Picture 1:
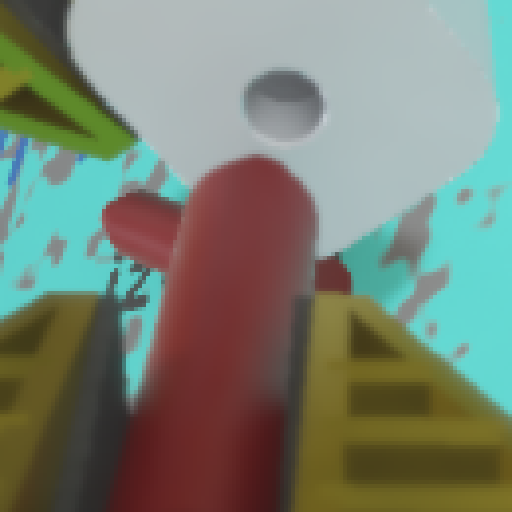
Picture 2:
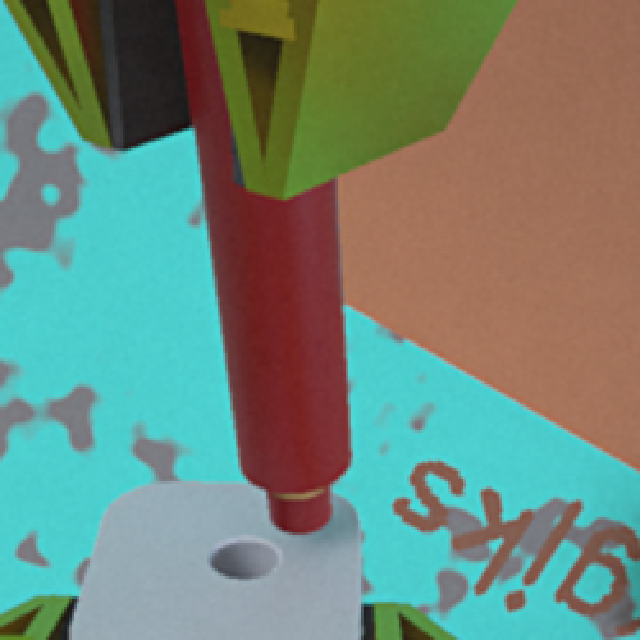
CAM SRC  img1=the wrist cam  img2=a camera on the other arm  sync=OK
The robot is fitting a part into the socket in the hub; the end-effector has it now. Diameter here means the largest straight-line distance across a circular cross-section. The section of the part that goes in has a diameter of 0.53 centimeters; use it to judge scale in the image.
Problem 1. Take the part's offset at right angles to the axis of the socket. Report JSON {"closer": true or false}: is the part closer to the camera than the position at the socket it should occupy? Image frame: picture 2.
{"closer": false}

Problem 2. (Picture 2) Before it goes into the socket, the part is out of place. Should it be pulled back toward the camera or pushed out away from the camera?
Pulled back

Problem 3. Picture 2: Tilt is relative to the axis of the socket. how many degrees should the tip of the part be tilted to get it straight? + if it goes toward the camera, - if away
+6°

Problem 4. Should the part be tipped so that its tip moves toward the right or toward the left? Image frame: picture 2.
Its tip should move toward the left.

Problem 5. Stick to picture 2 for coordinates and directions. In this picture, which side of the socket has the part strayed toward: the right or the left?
It has strayed toward the right.

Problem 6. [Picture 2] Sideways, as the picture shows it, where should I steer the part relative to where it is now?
Further left

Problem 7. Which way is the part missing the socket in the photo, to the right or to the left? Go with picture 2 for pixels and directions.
It's missing it to the right.
